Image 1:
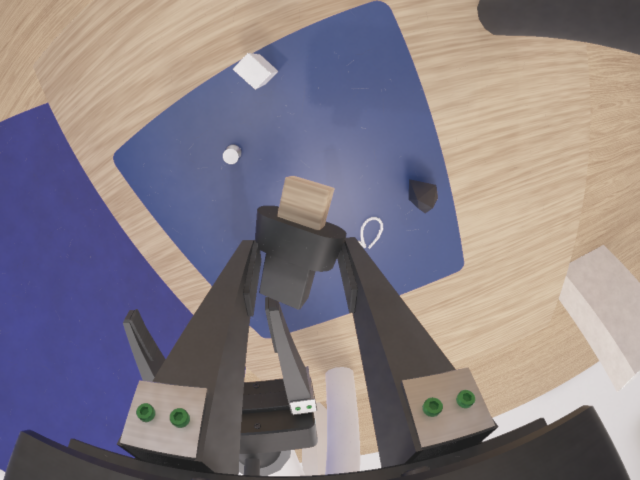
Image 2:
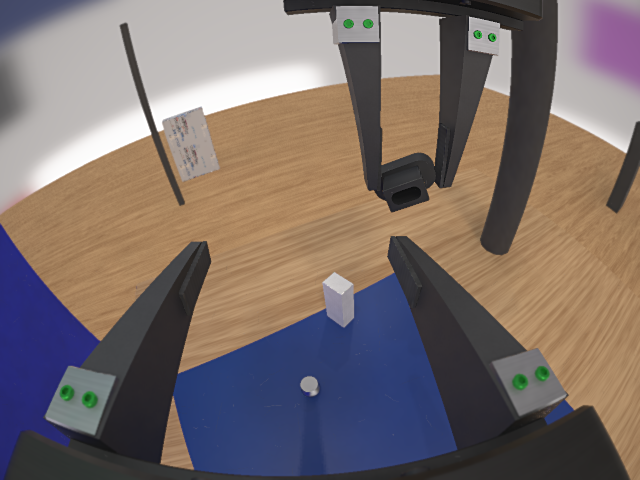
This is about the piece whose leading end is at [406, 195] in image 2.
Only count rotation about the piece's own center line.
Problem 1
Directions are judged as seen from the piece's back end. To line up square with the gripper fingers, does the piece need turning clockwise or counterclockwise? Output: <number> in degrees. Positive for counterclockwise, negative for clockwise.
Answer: 23

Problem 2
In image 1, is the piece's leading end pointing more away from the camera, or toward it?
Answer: away

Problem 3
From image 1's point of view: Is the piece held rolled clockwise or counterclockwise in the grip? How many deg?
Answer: 23 deg clockwise

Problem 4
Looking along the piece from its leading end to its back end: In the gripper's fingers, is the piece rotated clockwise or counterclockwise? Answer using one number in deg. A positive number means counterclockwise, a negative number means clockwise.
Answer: 23

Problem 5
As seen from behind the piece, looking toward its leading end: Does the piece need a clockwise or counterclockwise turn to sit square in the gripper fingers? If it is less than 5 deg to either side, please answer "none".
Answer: counterclockwise
